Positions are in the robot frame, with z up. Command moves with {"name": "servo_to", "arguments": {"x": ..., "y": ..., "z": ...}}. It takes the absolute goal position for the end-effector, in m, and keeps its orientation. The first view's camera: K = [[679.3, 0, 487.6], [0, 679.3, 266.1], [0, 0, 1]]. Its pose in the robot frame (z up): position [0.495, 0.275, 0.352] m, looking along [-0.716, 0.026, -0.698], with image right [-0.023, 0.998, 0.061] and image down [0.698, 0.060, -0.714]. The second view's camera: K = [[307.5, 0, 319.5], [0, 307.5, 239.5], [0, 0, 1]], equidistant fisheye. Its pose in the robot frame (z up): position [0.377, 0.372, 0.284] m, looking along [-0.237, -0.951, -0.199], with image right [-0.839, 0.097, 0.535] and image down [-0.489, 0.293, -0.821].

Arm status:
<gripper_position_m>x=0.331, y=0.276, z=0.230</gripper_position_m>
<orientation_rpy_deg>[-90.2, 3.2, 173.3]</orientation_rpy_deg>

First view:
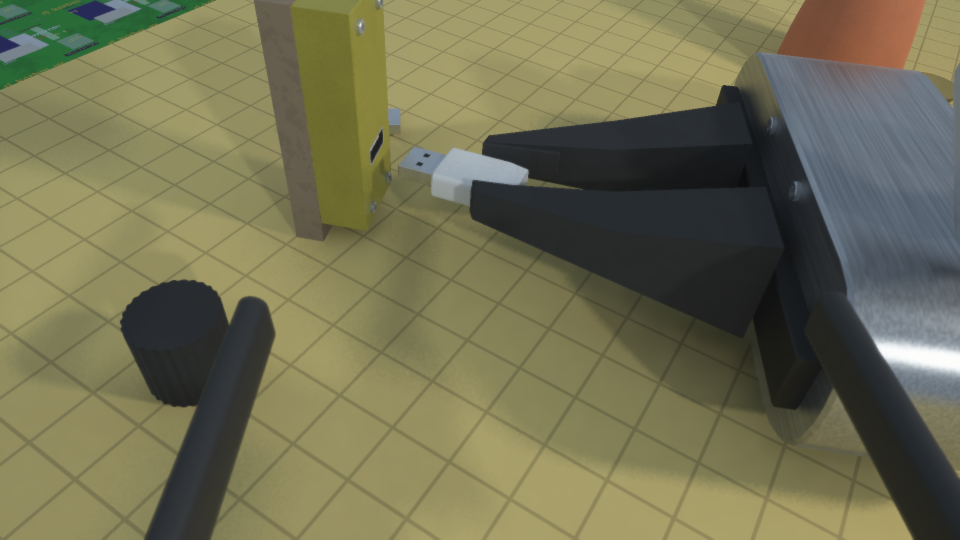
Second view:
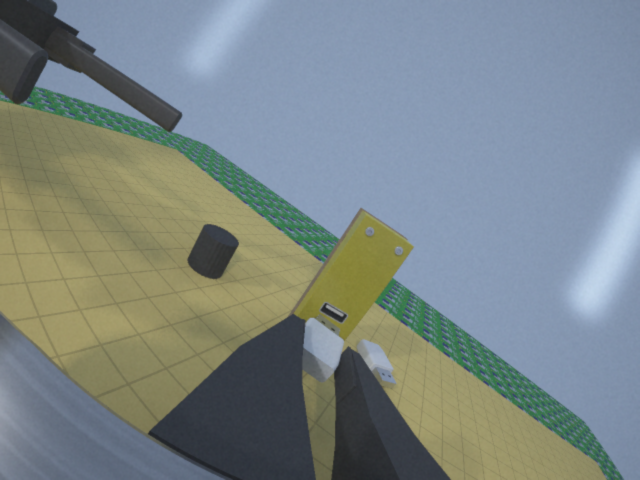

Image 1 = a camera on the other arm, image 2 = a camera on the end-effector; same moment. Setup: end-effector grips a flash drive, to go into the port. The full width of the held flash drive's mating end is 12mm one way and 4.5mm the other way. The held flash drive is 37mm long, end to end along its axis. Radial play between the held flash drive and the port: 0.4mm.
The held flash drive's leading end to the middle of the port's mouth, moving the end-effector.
{"name": "servo_to", "arguments": {"x": 0.328, "y": 0.267, "z": 0.233}}
